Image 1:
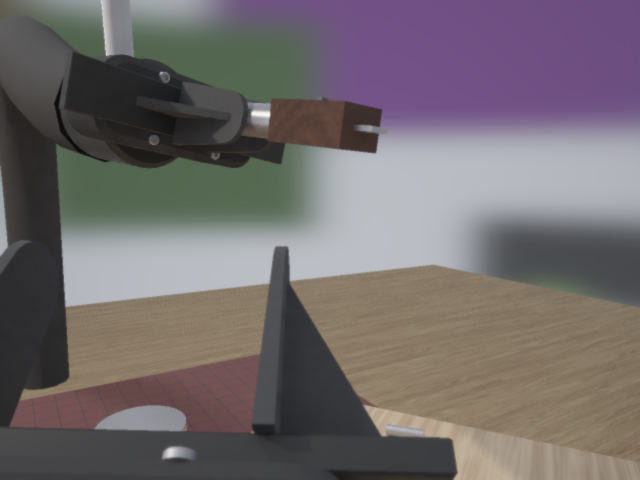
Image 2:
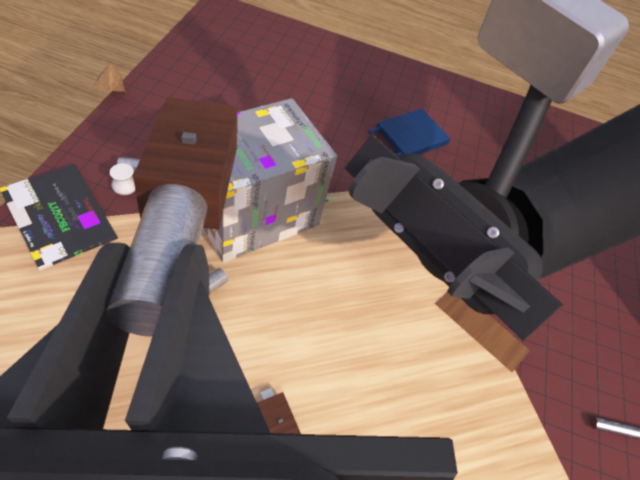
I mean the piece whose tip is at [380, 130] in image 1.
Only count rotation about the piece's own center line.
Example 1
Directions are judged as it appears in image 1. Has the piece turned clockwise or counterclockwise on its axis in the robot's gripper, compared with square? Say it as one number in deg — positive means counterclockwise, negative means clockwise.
8
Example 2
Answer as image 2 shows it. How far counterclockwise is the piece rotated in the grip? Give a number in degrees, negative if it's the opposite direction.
-8
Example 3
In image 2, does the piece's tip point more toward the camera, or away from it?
away
